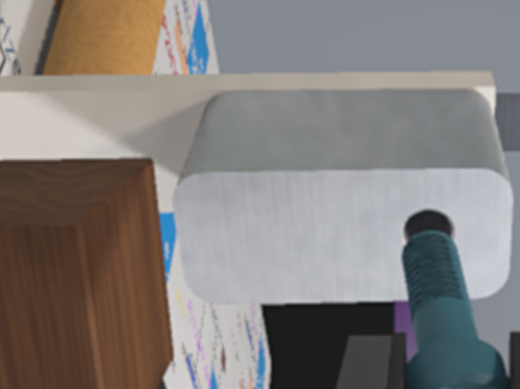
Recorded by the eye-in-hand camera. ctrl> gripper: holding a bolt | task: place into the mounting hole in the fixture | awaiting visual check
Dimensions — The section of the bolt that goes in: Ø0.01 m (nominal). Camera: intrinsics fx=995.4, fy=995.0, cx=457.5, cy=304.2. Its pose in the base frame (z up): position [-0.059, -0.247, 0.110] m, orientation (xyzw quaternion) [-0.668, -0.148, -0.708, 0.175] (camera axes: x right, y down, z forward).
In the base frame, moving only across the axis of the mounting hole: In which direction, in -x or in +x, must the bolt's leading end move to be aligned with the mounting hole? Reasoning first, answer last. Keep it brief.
Move right ≈ 0.0 mm, along [-0.06, 0.03, 1.00]
Move away from the camera ≈ 20.1 mm, along [0.87, -0.49, 0.07]
x: 0.0 × -0.06 + 20.1 × 0.87 = 17.5 mm
=> +x

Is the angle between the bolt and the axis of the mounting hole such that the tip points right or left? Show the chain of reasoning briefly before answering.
Tip at (429, 252)
30 mm back along its center line: (453, 373)
If it were straight, that would be at (437, 356)
The difference has a component of 14.9 px right
At about 6.7 px/mm, that's 14.9 / 6.7 = 2.2 mm
Its back end leans asin(2.2 / 30) = 4° that way, so its tip points left
=> Left

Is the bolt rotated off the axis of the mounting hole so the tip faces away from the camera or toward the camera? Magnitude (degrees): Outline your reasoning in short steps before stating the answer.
If it were straight, the bolt would be seen about 31° from end-on
It's seen about 38° from end-on
Its back end leans 38 - 31 = 7° away from the camera, so its tip points toward the camera
=> Toward, 7°

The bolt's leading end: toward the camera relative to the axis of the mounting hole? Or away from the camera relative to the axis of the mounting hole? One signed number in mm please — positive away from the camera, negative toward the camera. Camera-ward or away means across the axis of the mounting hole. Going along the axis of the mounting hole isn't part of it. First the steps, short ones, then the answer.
Tip at (429, 252), mounting hole at (427, 233)
Gap along the axis ≈ 41.8 mm
Pushed straight in, it lands at (420, 149)
Its miss has a component of 84.3 px toward the camera
Scale that way ≈ 4.18 px/mm
Offset = 84.3 / 4.18 = 20.2 mm
=> -20.2

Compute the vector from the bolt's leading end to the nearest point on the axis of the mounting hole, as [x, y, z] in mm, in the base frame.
[17.5, -9.9, 1.4]

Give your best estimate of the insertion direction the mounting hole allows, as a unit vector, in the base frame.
[0.49, 0.87, 0.00]

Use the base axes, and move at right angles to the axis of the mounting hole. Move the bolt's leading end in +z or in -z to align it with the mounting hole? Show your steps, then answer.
Move right ≈ 0.0 mm, along [-0.06, 0.03, 1.00]
Move away from the camera ≈ 20.1 mm, along [0.87, -0.49, 0.07]
z: 0.0 × 1.0 + 20.1 × 0.07 = 1.4 mm
=> +z
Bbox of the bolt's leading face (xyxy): [401, 229, 456, 273]
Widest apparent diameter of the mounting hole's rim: 49 px
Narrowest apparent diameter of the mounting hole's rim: 42 px
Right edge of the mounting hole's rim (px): (452, 231)
